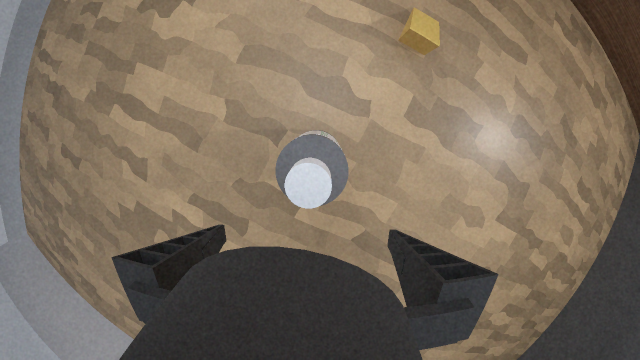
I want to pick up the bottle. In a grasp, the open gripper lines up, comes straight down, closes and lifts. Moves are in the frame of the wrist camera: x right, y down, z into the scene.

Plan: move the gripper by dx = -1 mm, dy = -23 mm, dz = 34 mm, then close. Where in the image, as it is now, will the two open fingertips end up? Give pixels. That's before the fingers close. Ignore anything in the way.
(241, 190) and (374, 193)

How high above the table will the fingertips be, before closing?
112 mm

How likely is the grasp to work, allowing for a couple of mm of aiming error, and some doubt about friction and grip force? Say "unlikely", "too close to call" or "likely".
likely

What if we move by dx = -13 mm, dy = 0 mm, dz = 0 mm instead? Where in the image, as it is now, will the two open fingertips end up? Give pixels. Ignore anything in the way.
(206, 231) and (365, 238)

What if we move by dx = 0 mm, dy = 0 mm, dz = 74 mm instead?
(257, 214) and (364, 217)

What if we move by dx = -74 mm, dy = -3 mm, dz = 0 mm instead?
(131, 220) and (252, 233)

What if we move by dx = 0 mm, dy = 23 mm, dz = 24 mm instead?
(240, 258) and (376, 262)
